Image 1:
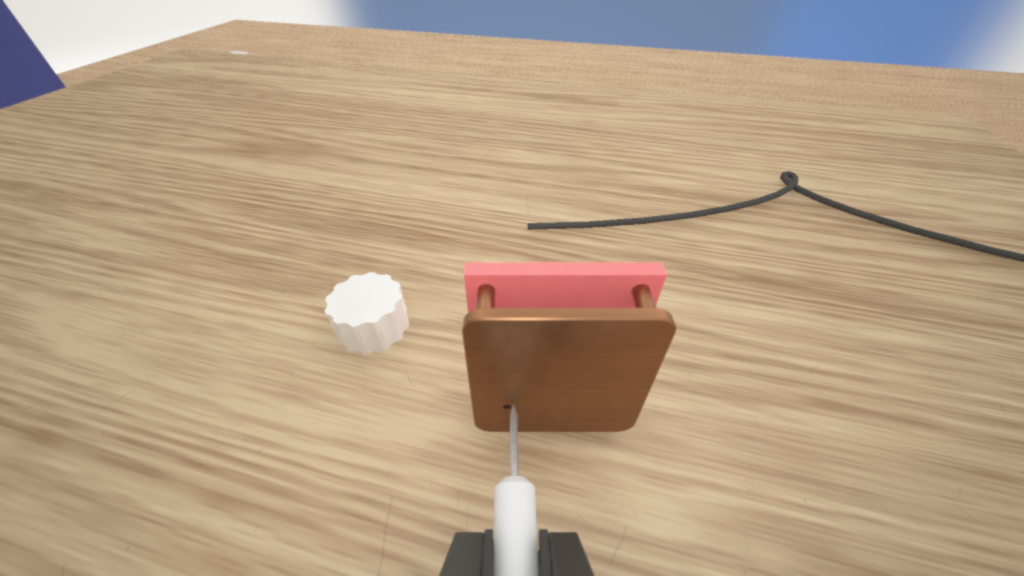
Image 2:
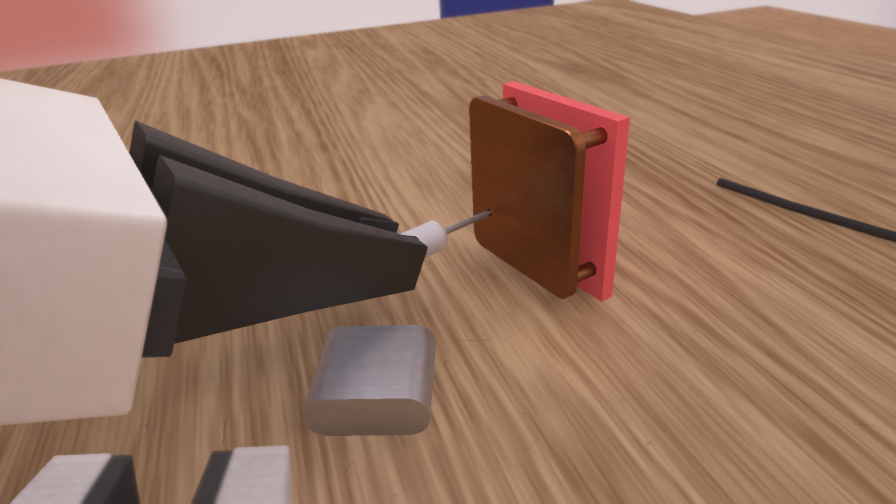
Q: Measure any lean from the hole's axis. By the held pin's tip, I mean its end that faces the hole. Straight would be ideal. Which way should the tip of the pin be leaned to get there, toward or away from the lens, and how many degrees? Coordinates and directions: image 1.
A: Away from the lens, 3°
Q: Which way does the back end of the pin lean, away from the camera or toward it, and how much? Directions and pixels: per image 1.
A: Away from the camera, 3 degrees.
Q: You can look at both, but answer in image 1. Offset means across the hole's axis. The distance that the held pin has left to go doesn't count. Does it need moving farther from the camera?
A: Yes.
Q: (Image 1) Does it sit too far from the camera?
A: No.
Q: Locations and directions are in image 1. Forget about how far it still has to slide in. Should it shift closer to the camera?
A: No
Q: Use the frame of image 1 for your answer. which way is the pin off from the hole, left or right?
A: right
